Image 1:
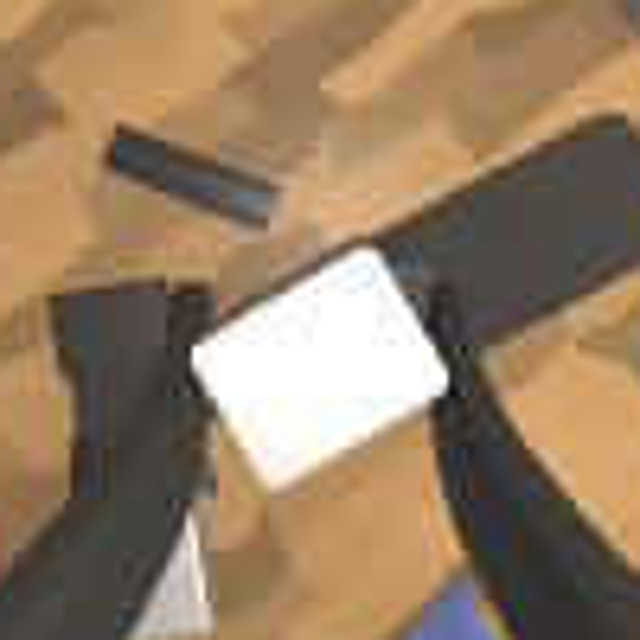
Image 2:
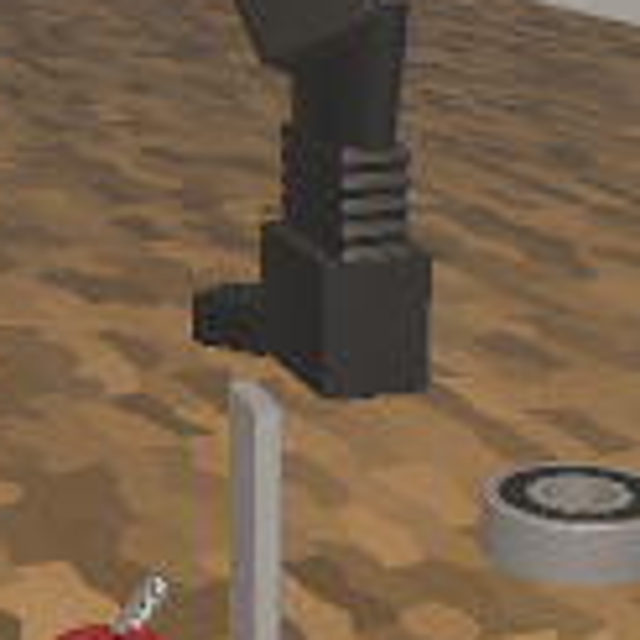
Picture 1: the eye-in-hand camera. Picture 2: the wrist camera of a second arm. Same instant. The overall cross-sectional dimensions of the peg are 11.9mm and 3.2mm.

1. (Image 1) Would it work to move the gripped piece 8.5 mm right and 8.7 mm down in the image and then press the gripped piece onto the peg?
Not yet. Twist the gripped piece 2.2° clockwise, as seen from its rear end. Then make that move, and push it straight on.
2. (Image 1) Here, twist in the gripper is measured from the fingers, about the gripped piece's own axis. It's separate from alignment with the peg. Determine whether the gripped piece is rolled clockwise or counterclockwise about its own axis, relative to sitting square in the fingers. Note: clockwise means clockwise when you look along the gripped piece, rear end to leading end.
Counterclockwise
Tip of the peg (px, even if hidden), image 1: (380, 372)
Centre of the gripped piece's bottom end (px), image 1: (319, 310)
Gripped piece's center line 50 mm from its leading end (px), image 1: (320, 350)
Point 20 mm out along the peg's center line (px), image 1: (385, 389)
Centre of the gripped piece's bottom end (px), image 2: (343, 370)
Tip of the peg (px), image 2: (254, 395)
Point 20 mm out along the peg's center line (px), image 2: (254, 217)
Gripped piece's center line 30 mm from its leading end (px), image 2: (342, 105)
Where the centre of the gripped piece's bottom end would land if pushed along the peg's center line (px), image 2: (343, 380)
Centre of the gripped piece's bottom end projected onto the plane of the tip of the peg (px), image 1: (319, 310)
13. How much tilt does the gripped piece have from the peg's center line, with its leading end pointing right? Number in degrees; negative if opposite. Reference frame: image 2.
1.4
